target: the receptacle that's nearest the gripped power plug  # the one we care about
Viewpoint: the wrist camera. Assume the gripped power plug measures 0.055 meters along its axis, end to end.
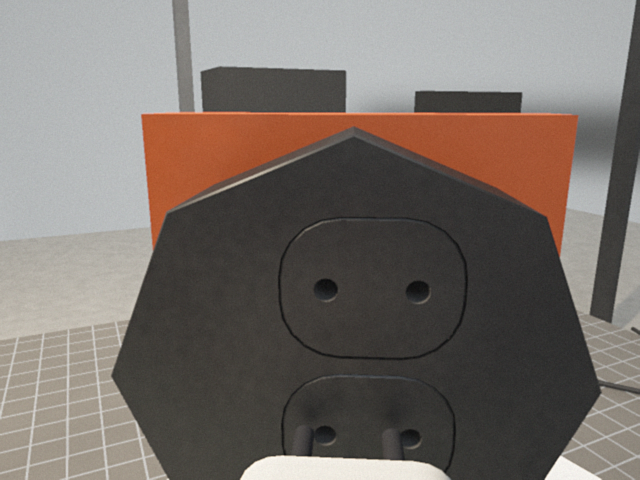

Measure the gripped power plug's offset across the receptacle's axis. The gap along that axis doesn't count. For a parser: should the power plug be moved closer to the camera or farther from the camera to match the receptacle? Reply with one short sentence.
It should be moved farther from the camera.

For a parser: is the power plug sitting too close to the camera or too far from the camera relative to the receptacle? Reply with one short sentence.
It is too close to the camera.
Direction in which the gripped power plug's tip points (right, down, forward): [0.06, -0.26, 0.96]
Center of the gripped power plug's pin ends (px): [347, 434]
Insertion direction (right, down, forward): [0.06, -0.26, 0.96]
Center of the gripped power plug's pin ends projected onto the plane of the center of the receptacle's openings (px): [348, 427]
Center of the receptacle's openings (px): [367, 437]
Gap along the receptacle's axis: 2 mm
